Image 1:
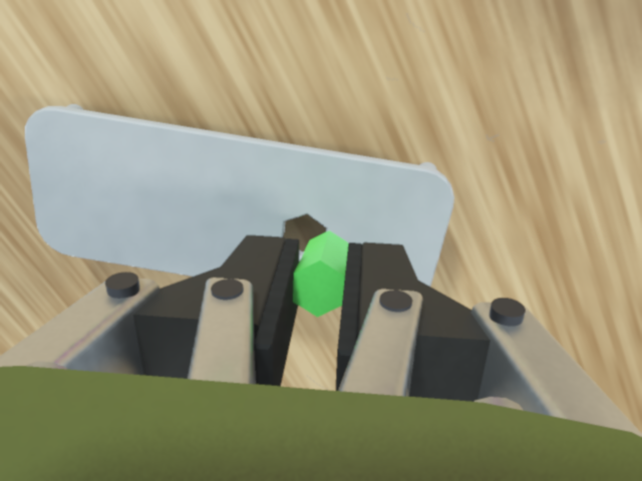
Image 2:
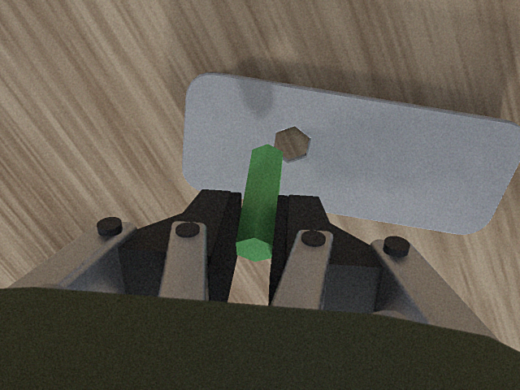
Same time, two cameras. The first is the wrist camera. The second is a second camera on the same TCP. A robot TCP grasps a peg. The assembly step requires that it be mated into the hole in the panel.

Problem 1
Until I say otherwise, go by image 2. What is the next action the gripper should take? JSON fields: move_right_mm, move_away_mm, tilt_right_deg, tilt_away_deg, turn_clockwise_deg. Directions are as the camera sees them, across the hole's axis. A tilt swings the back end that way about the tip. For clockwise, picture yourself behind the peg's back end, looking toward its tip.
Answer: {"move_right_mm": 6.2, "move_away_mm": -1.1, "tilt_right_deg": 0, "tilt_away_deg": -19, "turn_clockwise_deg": 7}

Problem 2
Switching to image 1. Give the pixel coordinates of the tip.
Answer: x=328, y=252

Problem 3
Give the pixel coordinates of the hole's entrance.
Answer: x=304, y=236

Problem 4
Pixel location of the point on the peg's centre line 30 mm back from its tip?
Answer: x=319, y=288

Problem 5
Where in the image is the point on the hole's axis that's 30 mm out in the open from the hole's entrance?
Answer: x=284, y=314

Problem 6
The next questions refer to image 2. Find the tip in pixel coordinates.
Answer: x=267, y=157

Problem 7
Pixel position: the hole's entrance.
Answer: x=291, y=144

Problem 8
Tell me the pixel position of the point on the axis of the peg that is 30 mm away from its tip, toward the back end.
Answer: x=254, y=248

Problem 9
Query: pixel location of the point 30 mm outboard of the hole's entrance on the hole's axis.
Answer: x=288, y=195

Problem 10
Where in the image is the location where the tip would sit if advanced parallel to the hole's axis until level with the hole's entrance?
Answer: x=269, y=145

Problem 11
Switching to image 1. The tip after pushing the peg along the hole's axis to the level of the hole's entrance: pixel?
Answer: x=331, y=234

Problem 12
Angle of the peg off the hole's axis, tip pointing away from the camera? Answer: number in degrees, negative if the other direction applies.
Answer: 19
